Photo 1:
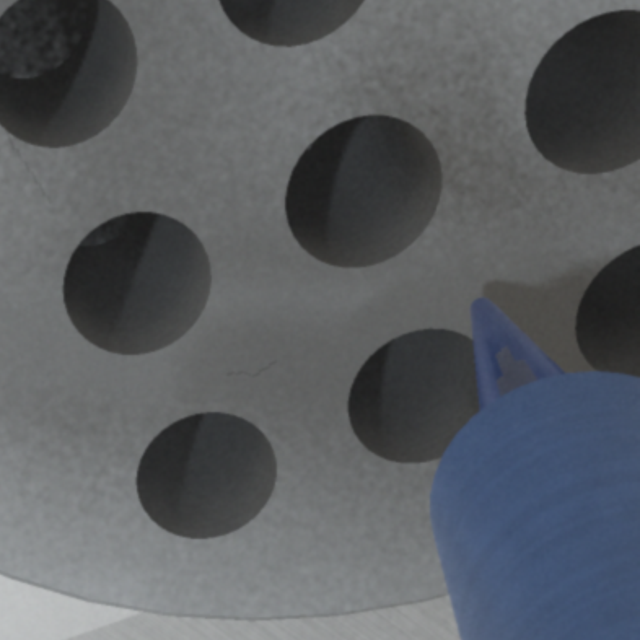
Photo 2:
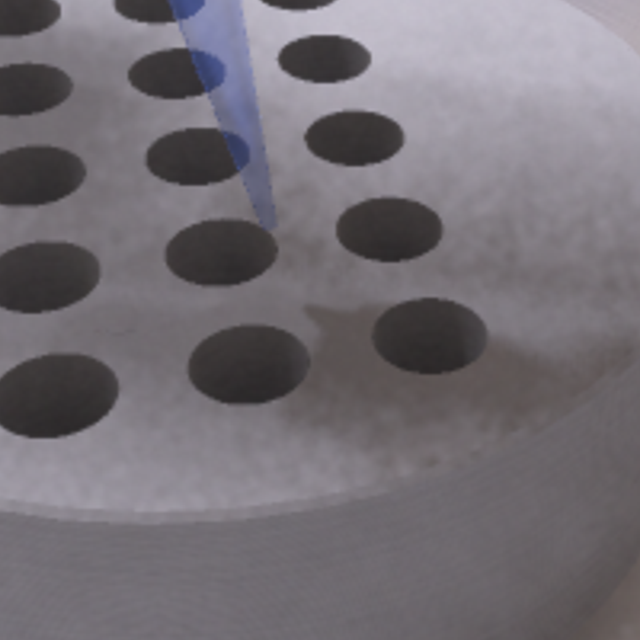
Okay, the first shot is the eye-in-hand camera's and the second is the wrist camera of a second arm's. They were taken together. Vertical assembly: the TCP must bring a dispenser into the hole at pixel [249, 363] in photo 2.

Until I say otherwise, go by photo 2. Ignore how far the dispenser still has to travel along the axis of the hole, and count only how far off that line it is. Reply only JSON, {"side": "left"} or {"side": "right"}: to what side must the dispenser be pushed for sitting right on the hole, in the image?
{"side": "left"}
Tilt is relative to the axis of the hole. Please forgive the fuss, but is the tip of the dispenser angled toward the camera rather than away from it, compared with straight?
Yes
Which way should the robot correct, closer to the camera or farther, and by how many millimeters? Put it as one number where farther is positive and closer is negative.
-13.8 mm
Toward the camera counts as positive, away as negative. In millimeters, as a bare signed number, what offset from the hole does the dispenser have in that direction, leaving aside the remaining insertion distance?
-13.8
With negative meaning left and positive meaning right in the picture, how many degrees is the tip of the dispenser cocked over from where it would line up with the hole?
11.0°
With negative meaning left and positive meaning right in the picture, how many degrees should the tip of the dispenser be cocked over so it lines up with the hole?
-11.0°
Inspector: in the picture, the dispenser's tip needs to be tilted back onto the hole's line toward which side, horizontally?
Left
